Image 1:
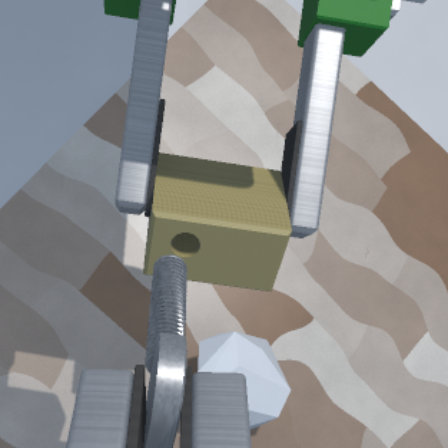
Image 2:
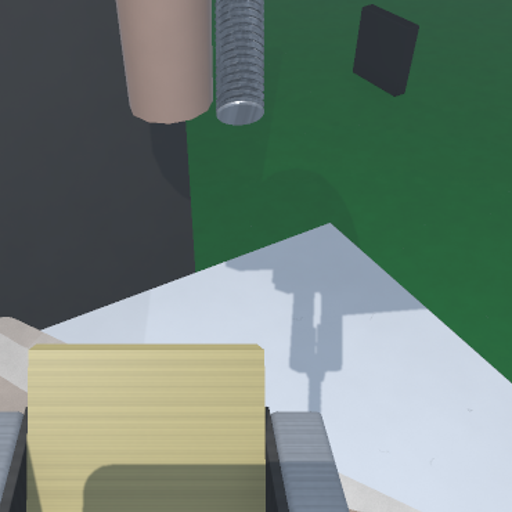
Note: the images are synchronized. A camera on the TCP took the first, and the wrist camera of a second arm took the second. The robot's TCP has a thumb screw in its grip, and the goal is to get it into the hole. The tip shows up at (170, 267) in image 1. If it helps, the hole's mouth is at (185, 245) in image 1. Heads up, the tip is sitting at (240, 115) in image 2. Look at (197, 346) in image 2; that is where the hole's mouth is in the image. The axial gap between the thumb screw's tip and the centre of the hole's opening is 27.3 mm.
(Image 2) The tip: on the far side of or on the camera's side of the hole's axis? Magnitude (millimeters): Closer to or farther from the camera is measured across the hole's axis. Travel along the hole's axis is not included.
Camera's side, 14 mm
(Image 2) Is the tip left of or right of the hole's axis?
Right
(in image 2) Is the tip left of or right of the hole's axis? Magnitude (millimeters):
Right, 6 mm
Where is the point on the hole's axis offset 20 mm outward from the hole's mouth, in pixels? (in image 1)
(183, 303)
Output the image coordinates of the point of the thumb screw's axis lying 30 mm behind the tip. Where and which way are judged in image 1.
(162, 399)
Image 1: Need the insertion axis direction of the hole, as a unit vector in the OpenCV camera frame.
[0.04, -0.69, 0.72]
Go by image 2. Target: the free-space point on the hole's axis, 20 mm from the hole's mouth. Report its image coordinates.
(196, 209)
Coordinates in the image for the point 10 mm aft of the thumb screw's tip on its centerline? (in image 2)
(239, 35)
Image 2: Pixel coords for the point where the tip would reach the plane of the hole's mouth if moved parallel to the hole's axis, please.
(241, 338)
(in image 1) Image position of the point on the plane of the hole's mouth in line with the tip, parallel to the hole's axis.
(174, 186)
